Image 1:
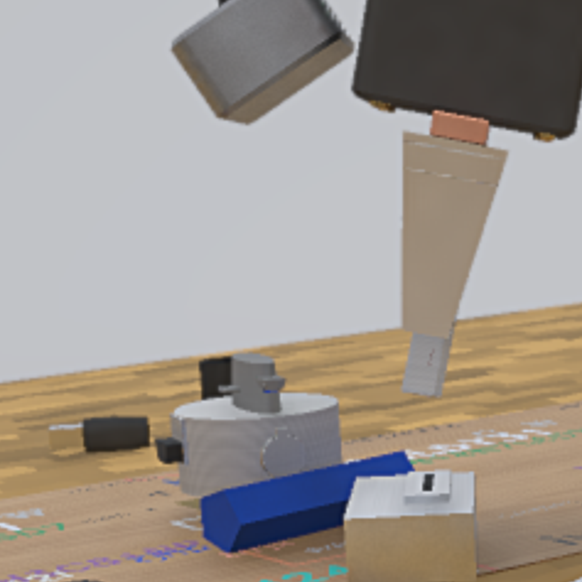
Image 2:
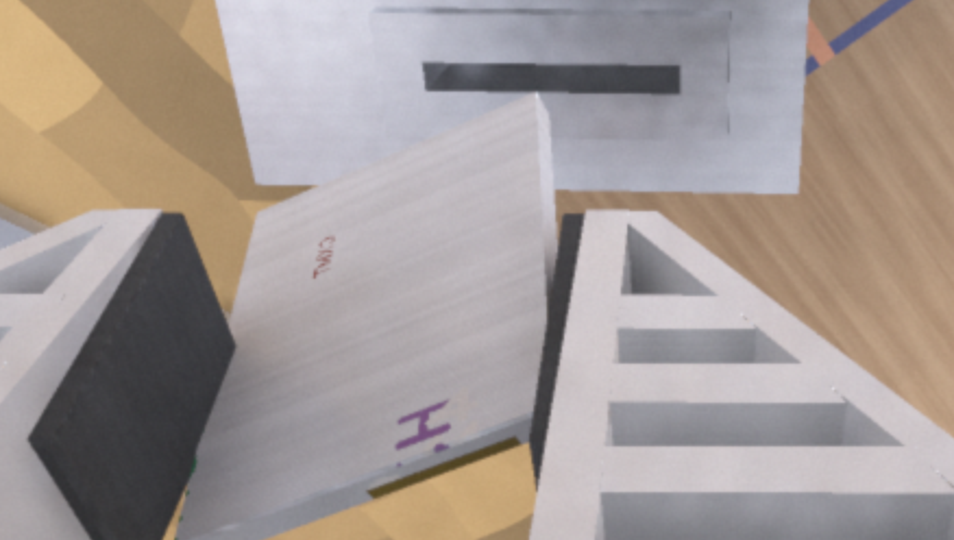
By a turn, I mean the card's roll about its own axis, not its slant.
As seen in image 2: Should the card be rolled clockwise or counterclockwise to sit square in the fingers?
clockwise

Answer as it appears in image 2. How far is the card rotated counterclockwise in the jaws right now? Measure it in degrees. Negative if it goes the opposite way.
22

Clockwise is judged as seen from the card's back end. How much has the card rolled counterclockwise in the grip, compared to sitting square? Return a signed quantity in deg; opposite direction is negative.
22

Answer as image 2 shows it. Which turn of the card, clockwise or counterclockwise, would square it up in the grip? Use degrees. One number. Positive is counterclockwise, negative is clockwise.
-22
